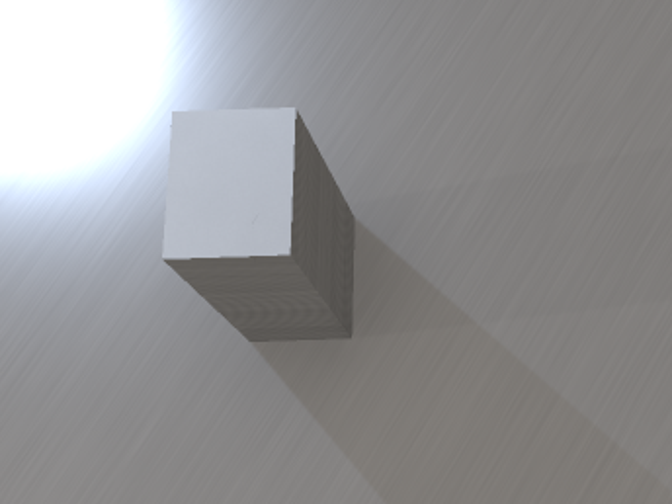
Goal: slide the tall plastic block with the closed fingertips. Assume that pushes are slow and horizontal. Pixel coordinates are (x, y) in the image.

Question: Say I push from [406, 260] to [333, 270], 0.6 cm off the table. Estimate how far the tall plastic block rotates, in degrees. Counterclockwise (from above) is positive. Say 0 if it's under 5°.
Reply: 0
